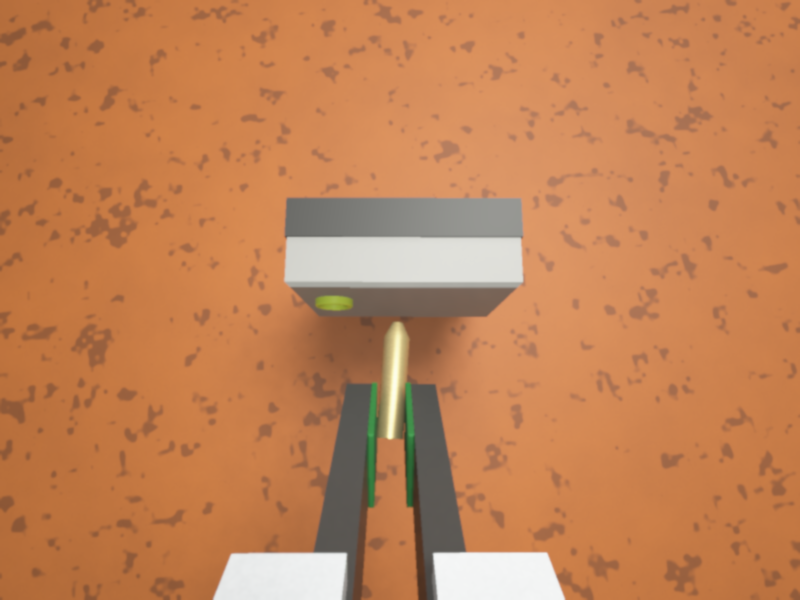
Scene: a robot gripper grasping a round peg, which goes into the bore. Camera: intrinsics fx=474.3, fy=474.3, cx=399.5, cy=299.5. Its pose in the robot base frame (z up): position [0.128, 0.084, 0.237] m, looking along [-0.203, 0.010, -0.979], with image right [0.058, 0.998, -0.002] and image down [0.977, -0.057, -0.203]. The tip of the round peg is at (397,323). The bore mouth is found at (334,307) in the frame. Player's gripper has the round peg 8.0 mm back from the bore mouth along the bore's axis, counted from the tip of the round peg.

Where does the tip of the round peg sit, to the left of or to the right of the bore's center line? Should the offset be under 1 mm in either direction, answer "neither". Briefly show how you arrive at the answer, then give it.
Tip at (397,323), bore at (334,307)
Gap along the axis ≈ 8.0 mm
Pushed straight in, it lands at (397,297)
Its miss has a component of 63.3 px to the right
Scale that way ≈ 3.09 px/mm
Offset = 63.3 / 3.09 = 20.5 mm
Answer: right
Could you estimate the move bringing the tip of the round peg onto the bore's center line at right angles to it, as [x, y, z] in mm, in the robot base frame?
[-1.3, -21.8, -15.9]
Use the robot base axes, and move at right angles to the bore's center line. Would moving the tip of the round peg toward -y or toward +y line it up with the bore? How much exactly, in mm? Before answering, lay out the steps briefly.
Move to the right ≈ -20.5 mm, along [0.06, 1.00, -0.08]
Move further from the camera ≈ 17.6 mm, along [0.00, -0.08, -1.00]
y: -20.5 × 1.0 + 17.6 × -0.08 = -21.9 mm
Answer: -y, 21.9 mm
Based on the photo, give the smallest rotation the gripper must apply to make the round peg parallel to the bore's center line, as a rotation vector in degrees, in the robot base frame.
[0, 5, 4]
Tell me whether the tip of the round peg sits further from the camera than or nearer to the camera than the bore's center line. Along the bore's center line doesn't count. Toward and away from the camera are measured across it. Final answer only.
nearer
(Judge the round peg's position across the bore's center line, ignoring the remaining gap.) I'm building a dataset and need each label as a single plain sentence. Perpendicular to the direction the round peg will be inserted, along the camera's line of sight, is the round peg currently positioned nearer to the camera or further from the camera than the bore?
It is positioned nearer to the camera.
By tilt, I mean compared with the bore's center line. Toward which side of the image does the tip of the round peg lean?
Right
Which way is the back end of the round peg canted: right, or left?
It's canted left.
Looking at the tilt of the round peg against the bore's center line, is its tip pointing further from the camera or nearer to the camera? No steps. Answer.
further
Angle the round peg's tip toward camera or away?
toward
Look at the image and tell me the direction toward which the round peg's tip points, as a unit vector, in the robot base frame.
[-0.99, 0.12, -0.09]
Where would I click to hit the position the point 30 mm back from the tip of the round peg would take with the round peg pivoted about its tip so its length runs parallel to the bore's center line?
(397,425)
